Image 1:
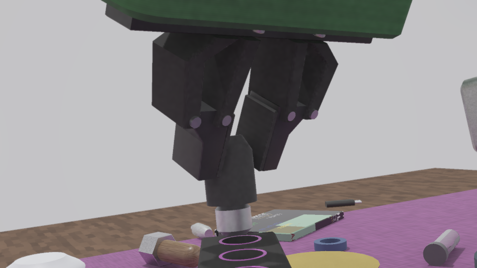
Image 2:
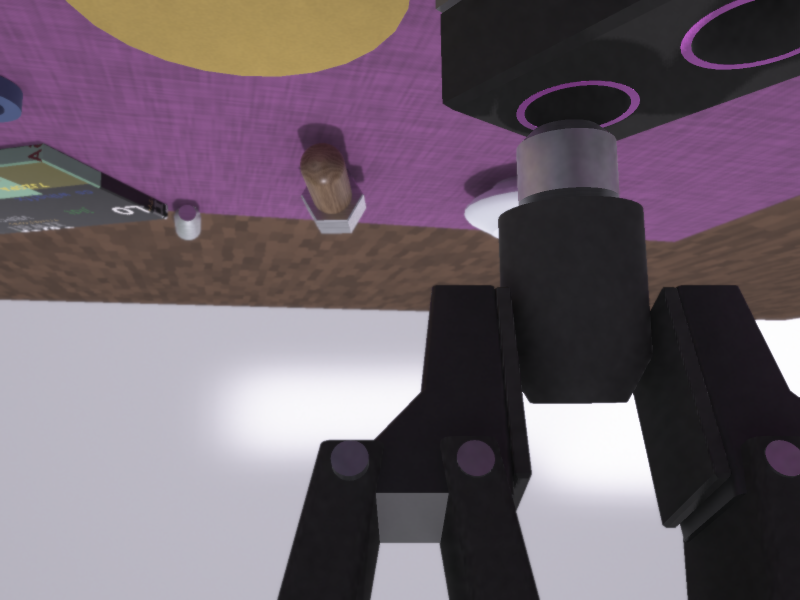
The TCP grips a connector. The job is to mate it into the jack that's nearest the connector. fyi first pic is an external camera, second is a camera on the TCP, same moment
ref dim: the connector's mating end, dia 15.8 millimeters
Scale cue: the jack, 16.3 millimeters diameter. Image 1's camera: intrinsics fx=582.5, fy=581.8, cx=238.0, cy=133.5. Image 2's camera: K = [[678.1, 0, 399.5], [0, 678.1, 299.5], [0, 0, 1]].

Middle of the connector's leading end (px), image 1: (235, 233)
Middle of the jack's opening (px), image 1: (240, 239)
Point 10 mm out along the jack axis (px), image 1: (238, 217)
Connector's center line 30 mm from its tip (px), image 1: (228, 166)
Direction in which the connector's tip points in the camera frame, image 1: [0.10, 0.99, 0.01]
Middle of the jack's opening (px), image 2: (576, 109)
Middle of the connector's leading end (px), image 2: (564, 132)
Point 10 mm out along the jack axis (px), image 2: (580, 169)
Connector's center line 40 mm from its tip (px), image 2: (576, 378)
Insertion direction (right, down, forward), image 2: [-0.01, -0.99, 0.16]
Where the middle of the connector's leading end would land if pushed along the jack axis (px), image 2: (564, 120)
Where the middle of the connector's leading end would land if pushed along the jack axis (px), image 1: (235, 238)
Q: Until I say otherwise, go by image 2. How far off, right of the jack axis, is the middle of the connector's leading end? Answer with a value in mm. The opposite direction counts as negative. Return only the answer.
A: -2.1
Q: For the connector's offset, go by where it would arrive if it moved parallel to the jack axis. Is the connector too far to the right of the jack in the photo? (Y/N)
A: N
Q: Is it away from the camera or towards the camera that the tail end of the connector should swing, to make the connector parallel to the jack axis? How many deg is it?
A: Towards, 1°
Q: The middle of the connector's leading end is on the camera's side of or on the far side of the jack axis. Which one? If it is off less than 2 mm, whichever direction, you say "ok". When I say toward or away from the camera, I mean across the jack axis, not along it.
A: Far side
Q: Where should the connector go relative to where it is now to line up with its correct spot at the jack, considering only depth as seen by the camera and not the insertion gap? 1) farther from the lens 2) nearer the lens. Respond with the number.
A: 2
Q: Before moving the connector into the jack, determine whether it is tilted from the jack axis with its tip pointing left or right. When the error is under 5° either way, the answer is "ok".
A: ok
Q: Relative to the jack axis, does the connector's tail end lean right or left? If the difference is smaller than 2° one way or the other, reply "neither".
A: neither
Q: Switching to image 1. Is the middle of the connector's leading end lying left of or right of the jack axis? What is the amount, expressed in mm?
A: Left, 2.0 mm
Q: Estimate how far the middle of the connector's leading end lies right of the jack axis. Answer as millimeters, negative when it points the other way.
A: -2.0
